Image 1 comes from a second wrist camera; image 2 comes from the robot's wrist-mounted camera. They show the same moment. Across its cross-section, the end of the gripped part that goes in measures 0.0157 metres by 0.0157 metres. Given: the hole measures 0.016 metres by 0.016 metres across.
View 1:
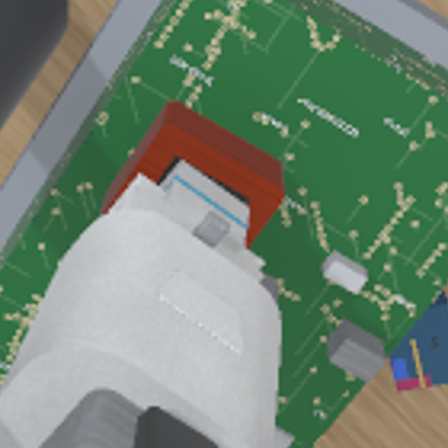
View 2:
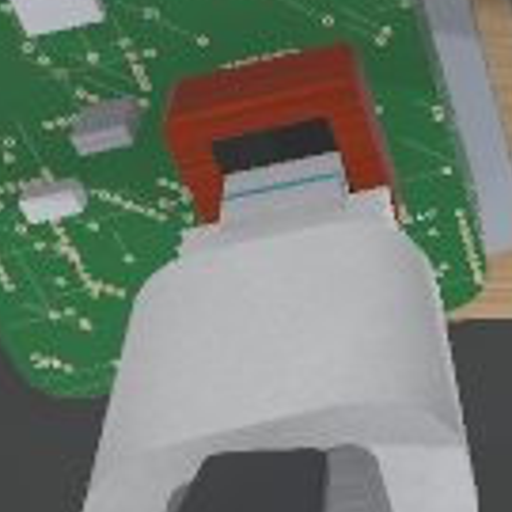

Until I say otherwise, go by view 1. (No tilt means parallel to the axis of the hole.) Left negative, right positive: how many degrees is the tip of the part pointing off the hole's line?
5°
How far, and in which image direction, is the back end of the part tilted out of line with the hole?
5° to the left
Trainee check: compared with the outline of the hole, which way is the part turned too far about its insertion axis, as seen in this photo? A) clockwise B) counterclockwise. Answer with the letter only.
A
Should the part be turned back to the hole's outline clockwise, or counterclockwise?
counterclockwise
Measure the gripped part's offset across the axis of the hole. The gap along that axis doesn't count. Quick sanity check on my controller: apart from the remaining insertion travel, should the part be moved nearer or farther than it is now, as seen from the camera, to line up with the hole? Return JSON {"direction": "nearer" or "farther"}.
{"direction": "farther"}
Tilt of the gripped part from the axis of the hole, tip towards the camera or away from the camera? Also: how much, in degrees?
towards, 2°
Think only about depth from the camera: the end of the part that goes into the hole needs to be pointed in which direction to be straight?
Away from the camera
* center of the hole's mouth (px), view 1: [190, 210]
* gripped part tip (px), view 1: [192, 209]
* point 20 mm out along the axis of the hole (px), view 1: [183, 274]
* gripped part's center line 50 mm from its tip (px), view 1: [138, 414]
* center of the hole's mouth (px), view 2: [285, 176]
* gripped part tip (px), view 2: [296, 206]
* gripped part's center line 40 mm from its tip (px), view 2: [291, 398]
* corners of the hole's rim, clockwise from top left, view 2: [212, 144], [323, 118], [355, 205], [249, 230]
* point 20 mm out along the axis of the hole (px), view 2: [275, 266]
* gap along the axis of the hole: 4.2 mm
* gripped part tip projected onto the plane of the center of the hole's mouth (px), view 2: [297, 188]
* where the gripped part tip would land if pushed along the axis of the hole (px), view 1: [193, 197]
